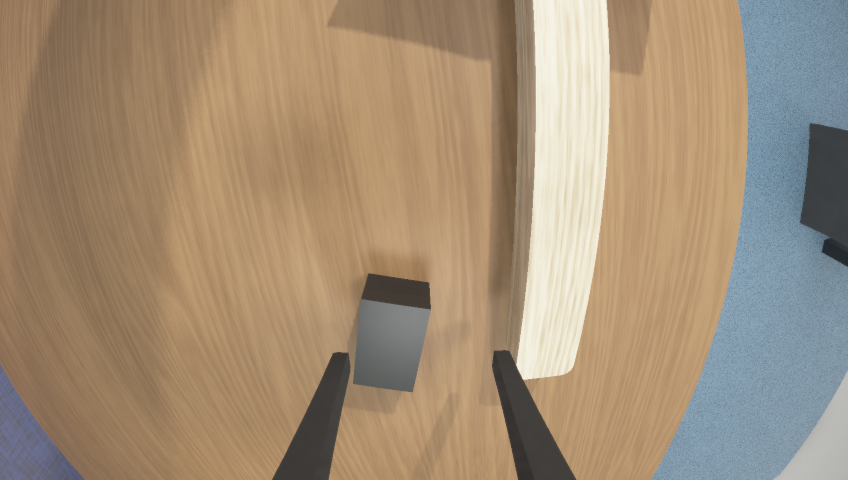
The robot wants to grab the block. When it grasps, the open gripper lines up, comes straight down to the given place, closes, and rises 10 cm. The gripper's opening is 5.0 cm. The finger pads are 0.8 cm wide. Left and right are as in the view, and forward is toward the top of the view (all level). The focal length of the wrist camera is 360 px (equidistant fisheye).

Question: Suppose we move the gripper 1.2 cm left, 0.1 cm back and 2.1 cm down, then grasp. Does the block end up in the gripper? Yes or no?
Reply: Yes

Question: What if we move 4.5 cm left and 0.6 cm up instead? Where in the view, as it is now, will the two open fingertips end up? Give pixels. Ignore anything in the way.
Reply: (230, 361) and (362, 370)

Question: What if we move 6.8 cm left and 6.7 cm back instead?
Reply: (236, 450) and (330, 463)

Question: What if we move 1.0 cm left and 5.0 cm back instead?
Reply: (342, 444) and (457, 445)

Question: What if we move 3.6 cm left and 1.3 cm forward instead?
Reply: (248, 325) and (387, 330)

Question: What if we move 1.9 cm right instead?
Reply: (403, 361) and (543, 354)

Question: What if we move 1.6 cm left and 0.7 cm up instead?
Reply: (302, 370) and (450, 373)
